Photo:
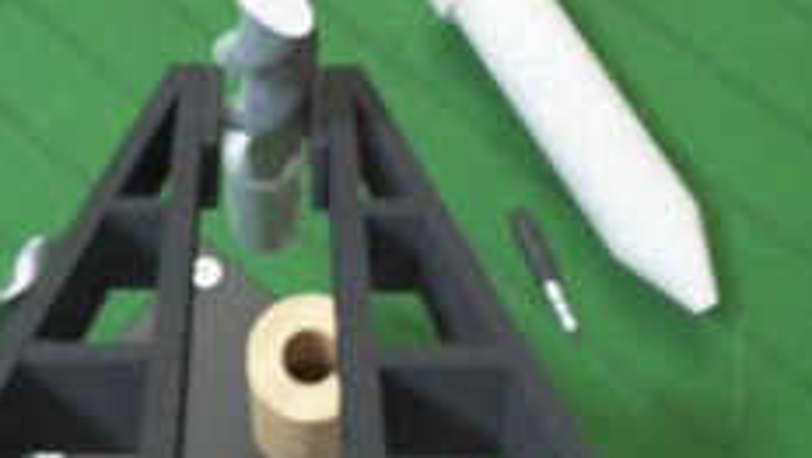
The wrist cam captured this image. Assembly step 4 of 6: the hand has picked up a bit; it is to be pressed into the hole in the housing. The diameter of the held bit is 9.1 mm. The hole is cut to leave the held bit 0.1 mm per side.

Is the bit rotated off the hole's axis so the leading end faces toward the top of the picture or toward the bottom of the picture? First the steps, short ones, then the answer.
Leading end at (264, 221)
50 mm back along its center line: (265, 139)
If it were straight, that would be at (261, 85)
The difference has a component of 52.6 px toward the bottom of the picture
At about 8.77 px/mm, that's 52.6 / 8.77 = 6.0 mm
Its tail end leans asin(6.0 / 50) = 7° that way, so its leading end points toward the top of the picture
=> Up
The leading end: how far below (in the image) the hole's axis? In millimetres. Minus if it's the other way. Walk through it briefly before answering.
Leading end at (264, 221), hole at (310, 356)
Gap along the axis ≈ 52.4 mm
Pushed straight in, it lands at (266, 315)
Its miss has a component of 41.9 px toward the top of the picture
Scale that way ≈ 6.14 px/mm
Offset = 41.9 / 6.14 = 6.8 mm
=> -6.8
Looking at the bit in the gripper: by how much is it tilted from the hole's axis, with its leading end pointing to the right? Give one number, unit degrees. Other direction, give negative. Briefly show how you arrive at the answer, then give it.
Leading end at (264, 221)
50 mm back along its center line: (265, 139)
If it were straight, that would be at (261, 85)
The difference has a component of 4.3 px to the right
At about 9.34 px/mm, that's 4.3 / 9.34 = 0.5 mm
Its tail end leans asin(0.5 / 50) = 1° that way, so its leading end points to the left
=> -1
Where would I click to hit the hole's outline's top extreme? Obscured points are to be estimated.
(309, 328)
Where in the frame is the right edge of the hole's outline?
(338, 356)
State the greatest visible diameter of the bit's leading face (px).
54 px
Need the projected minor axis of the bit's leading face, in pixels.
53 px
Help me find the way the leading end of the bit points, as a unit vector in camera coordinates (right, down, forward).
[-0.01, 0.32, 0.95]
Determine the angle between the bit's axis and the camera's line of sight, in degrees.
10°
